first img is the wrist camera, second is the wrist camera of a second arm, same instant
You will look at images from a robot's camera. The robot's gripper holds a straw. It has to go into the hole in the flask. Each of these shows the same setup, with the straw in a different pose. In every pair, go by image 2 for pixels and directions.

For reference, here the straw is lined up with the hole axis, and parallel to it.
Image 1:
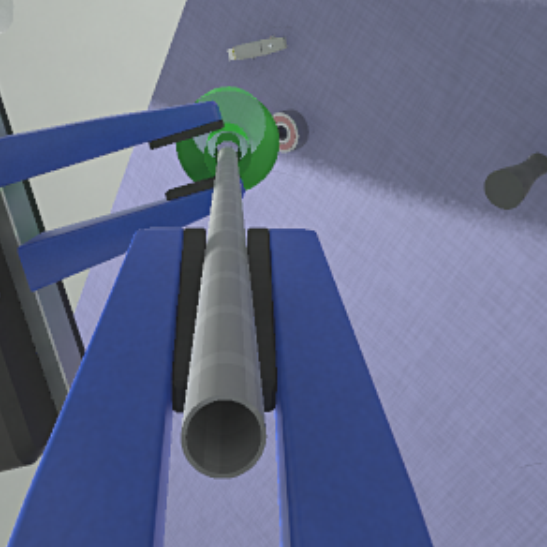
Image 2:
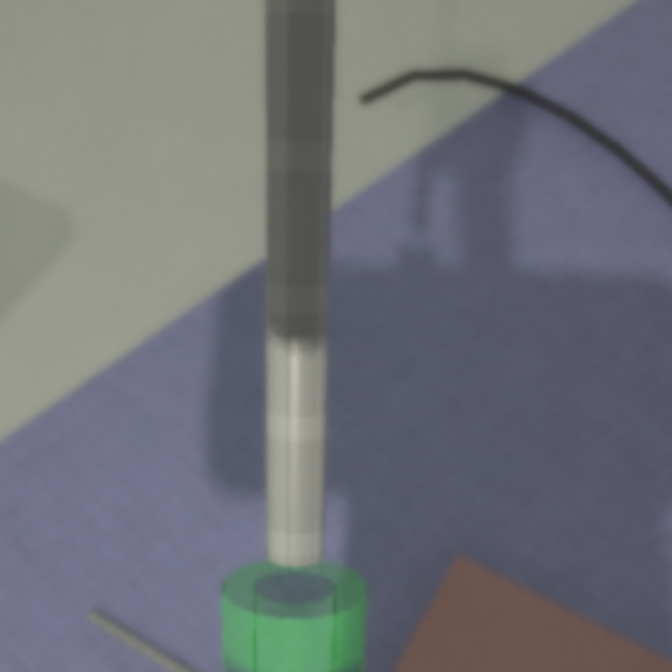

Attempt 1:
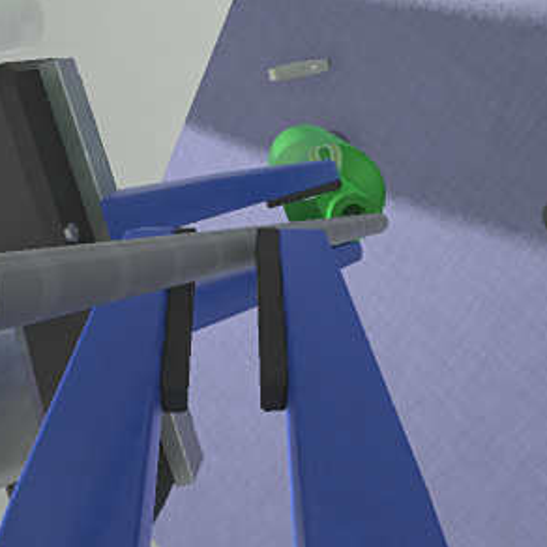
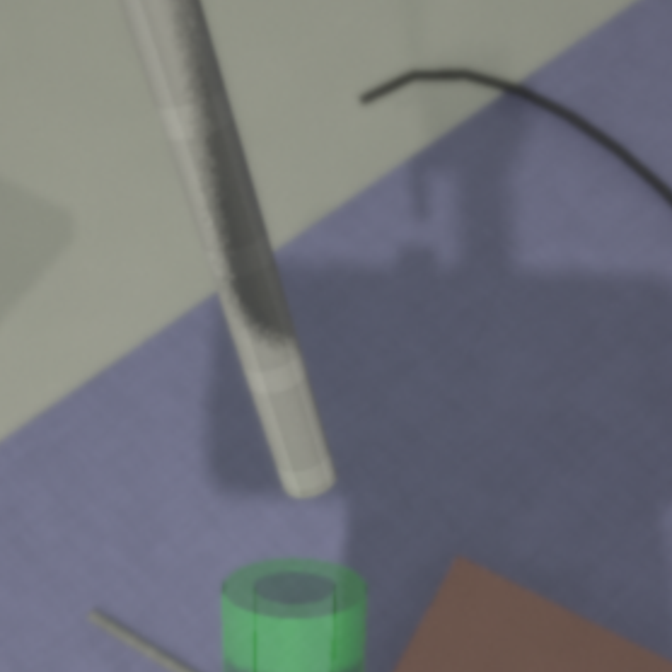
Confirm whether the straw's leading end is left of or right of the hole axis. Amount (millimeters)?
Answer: Right, 1.2 mm
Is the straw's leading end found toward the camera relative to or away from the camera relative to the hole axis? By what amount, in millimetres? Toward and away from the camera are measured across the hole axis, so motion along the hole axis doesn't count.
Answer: Away, 4.6 mm
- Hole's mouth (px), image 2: (294, 586)
